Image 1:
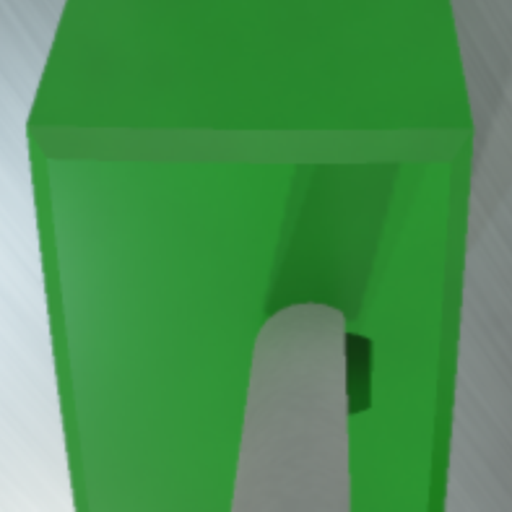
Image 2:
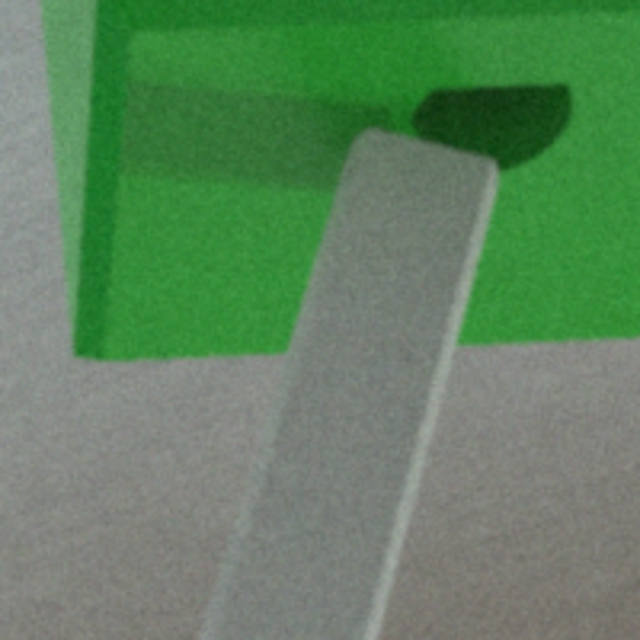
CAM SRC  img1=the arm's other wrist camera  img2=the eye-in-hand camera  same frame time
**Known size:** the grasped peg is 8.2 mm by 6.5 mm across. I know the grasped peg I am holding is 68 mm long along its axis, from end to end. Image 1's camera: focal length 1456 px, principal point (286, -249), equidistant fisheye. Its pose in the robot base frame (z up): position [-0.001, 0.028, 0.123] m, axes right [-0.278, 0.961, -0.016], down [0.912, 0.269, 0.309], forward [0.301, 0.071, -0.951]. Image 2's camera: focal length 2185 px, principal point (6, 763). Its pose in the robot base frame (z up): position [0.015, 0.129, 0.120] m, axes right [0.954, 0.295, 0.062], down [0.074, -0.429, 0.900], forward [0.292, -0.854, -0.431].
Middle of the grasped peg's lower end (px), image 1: (309, 354)
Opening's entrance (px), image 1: (336, 375)
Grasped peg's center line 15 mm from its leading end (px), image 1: (307, 436)
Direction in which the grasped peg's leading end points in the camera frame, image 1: [0.03, 0.05, 1.00]
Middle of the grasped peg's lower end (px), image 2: (421, 172)
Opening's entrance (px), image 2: (489, 121)
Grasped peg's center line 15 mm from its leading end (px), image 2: (359, 392)
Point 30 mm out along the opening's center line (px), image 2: (588, 605)
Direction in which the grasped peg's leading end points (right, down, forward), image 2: [0.29, -0.86, 0.41]
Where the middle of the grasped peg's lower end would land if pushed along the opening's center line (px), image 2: (417, 149)
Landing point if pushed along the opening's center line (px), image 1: (310, 340)
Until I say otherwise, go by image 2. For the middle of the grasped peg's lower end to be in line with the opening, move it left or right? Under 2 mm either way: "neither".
Right
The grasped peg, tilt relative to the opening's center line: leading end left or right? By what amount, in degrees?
19.7 deg right
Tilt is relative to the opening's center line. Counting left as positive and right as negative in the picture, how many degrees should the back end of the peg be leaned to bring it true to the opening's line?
-19.7°
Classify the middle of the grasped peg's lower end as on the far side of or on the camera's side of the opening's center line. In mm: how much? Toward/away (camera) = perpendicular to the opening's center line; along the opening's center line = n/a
1 mm to the far side
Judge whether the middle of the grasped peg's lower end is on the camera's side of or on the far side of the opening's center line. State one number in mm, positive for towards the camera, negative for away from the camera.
-1
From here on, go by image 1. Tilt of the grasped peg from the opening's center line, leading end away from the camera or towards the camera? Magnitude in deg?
20.6 deg away
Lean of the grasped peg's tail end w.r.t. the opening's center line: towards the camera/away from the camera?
Towards
